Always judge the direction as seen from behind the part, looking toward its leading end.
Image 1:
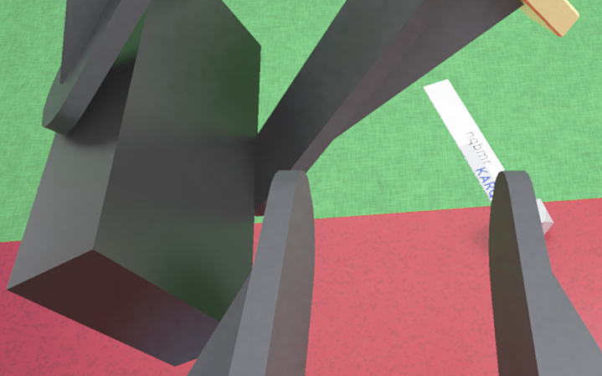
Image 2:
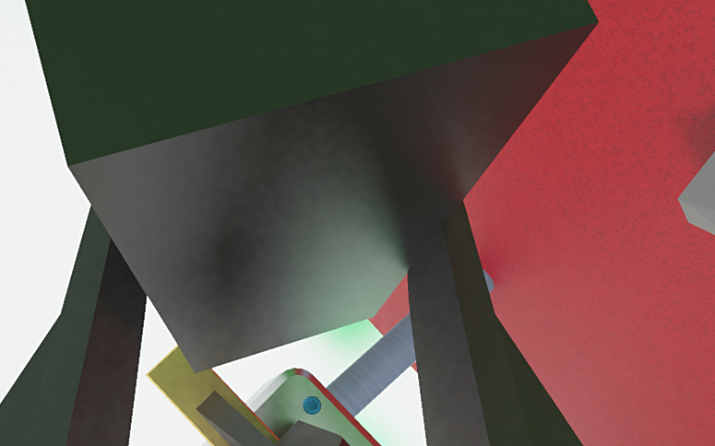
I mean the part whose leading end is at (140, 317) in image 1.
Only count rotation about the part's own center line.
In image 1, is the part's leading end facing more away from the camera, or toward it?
toward

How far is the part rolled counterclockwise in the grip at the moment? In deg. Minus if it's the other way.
+18

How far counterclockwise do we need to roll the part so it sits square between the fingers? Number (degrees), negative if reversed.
-18
